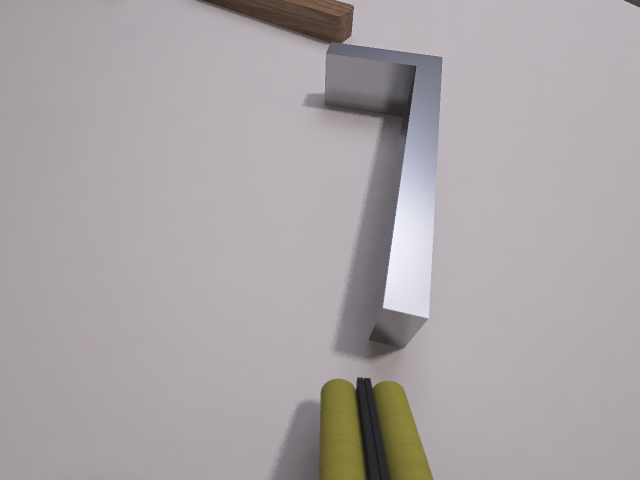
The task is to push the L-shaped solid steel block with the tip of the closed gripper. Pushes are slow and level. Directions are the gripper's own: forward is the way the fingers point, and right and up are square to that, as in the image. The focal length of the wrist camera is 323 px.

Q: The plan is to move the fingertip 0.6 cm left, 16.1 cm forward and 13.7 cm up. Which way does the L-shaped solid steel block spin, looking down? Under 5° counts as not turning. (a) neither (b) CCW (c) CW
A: c

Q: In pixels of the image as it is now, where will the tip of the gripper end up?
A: (343, 59)

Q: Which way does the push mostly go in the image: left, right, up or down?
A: up

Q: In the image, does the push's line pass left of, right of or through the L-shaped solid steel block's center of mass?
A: Left of it
